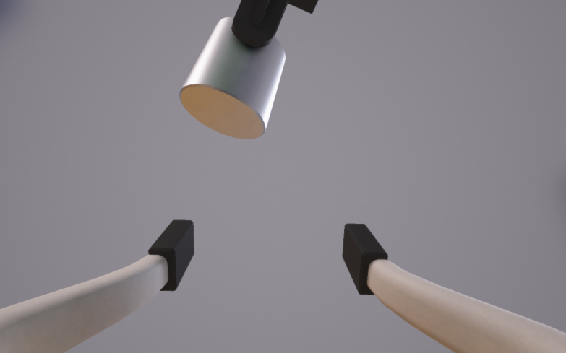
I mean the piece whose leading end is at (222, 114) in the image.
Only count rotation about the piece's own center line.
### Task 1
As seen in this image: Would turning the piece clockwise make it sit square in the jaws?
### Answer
No
